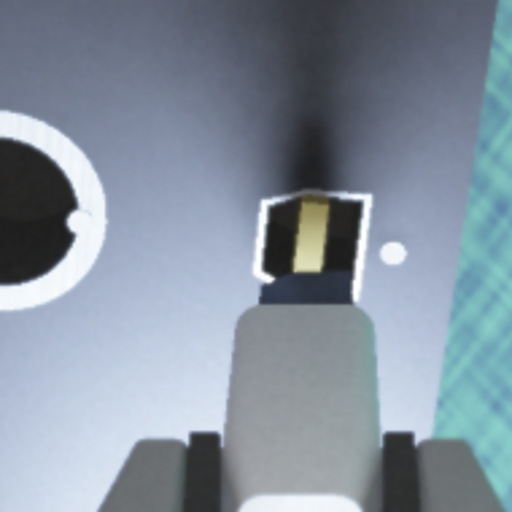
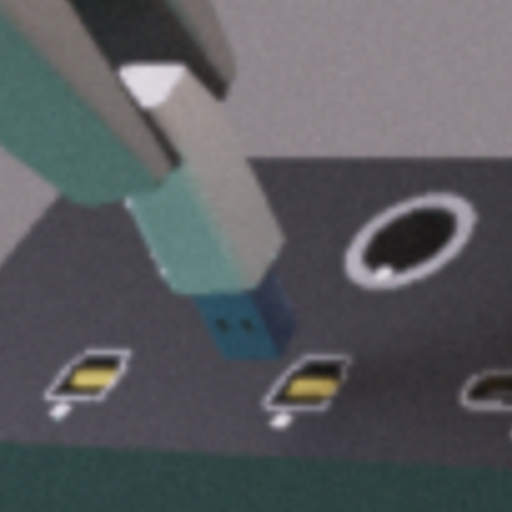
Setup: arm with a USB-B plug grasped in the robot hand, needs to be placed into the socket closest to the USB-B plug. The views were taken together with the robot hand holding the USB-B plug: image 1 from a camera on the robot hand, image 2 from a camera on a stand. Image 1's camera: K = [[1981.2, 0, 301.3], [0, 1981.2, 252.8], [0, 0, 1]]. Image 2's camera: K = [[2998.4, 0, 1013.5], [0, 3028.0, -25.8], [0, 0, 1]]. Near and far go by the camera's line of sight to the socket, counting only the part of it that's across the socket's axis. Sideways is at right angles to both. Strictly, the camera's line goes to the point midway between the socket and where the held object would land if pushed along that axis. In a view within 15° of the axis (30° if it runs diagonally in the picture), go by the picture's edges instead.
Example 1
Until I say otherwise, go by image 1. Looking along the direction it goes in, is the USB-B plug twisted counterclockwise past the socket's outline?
Yes.

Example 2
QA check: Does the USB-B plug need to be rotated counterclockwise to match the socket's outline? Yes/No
No

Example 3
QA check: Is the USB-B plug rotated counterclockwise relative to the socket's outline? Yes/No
Yes

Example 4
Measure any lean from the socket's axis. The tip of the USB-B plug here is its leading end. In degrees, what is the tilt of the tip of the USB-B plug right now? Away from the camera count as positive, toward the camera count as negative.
+3°

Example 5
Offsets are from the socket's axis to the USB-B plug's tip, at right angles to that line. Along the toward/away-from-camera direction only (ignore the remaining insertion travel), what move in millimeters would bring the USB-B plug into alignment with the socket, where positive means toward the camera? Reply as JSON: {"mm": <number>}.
{"mm": 3.3}

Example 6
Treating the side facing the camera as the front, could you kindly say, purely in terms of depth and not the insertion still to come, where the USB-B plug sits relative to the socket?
Behind it
